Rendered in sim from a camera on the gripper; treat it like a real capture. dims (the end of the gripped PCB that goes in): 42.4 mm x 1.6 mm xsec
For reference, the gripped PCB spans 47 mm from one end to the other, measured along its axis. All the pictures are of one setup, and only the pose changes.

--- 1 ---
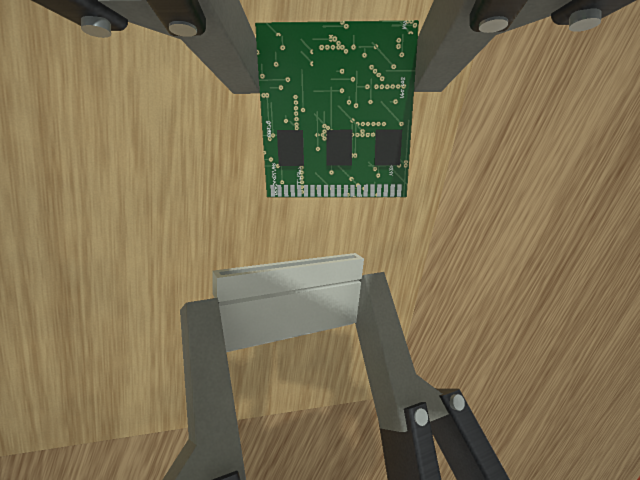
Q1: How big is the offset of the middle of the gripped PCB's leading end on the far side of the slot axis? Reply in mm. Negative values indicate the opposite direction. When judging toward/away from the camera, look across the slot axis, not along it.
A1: 11.6
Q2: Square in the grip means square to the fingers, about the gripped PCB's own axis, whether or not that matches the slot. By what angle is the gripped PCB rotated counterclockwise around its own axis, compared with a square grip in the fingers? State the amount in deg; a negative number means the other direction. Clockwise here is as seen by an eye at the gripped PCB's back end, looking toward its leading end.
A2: 0
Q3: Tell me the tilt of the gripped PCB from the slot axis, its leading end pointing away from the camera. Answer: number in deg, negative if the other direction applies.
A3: 4
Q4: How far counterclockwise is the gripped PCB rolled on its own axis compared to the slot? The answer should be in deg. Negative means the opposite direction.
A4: -30

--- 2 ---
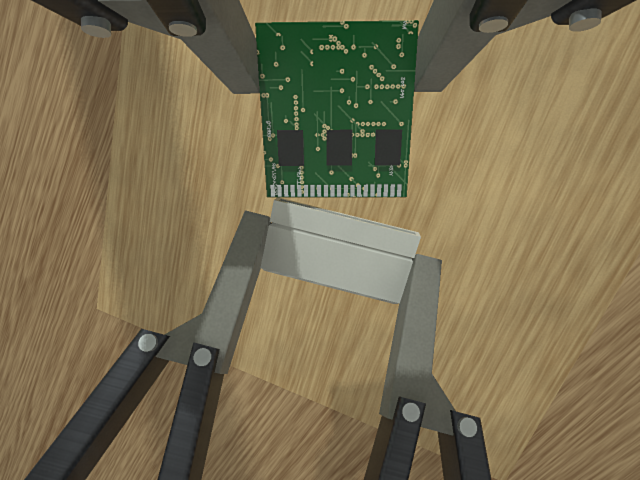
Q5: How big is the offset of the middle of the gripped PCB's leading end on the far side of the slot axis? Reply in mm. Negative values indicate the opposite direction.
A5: 0.0
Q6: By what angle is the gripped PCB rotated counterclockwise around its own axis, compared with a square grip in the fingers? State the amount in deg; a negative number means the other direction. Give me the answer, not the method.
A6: 0
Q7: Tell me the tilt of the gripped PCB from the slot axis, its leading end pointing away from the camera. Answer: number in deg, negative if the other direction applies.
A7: 6
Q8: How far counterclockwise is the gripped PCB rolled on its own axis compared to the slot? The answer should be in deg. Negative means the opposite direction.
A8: 5

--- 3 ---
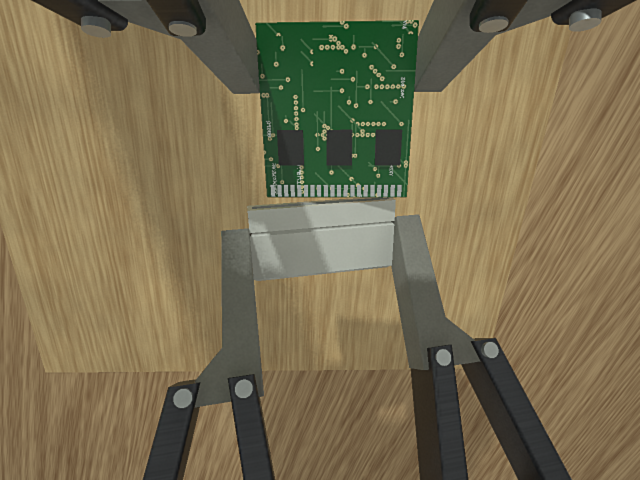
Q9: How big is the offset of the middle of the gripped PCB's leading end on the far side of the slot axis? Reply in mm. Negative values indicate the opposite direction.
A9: -0.7
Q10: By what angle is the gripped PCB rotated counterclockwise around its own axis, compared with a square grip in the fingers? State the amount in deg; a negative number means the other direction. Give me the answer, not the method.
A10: -1
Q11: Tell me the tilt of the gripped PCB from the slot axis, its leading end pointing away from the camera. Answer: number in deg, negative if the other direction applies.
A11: 0
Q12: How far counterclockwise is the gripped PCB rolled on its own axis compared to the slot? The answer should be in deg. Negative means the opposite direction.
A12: -14

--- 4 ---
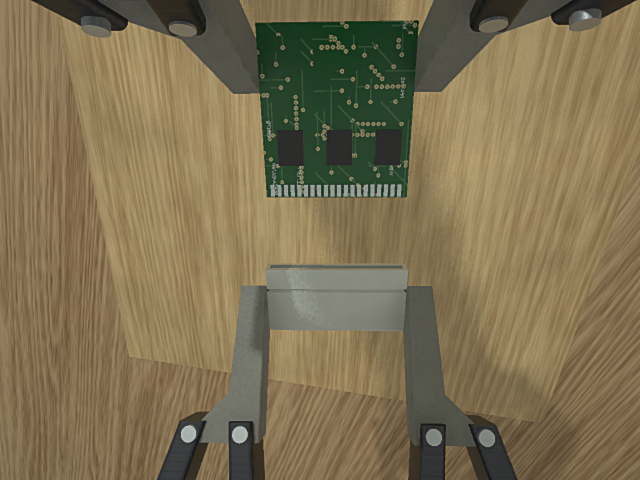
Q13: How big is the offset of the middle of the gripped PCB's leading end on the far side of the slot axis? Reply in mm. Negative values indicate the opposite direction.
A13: 0.0
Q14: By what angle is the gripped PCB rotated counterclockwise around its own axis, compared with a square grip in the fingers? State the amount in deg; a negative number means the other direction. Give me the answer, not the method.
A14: 0
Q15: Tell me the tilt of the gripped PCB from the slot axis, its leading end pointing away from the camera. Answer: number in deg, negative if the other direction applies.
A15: 0
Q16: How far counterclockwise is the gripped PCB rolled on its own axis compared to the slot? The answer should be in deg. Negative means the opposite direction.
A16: 0

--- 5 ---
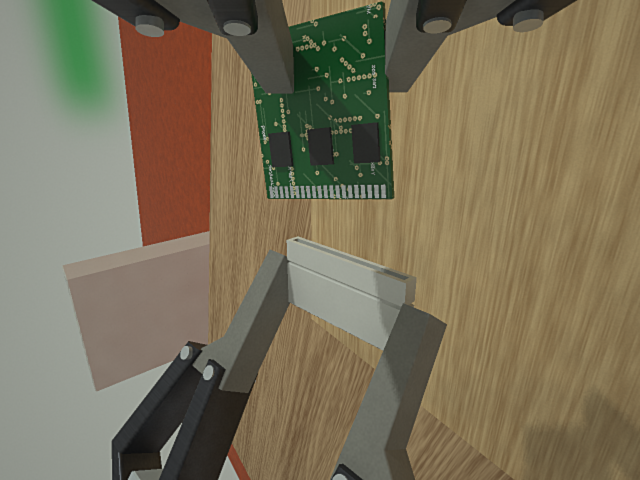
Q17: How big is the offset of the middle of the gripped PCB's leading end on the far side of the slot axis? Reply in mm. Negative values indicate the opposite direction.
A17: 5.2
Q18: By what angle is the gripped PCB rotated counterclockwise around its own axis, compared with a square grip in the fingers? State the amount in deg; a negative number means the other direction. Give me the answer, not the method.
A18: -29
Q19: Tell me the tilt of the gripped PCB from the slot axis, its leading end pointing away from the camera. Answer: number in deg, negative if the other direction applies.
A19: -5
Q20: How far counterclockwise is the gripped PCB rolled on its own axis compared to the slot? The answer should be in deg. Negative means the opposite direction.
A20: 13

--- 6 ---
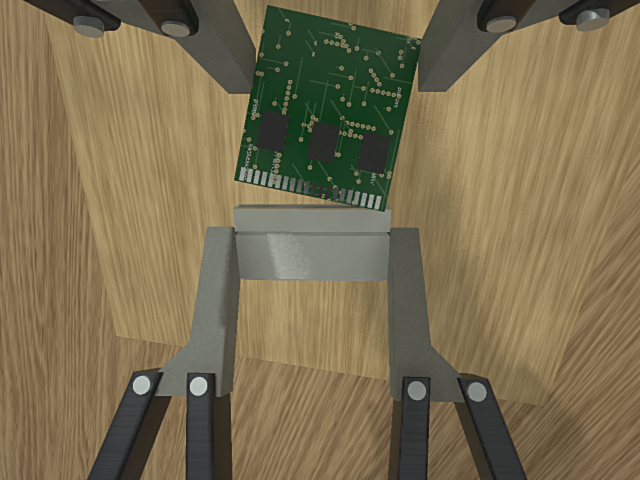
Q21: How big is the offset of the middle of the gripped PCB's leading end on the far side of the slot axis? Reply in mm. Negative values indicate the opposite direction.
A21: -5.2
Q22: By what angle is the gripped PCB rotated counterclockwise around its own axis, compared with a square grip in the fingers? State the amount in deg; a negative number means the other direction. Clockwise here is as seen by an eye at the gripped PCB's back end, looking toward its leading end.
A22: 2
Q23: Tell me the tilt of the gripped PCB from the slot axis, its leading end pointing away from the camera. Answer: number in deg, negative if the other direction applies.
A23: -17
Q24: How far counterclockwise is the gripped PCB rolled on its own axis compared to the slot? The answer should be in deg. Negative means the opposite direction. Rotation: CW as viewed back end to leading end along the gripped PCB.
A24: 1
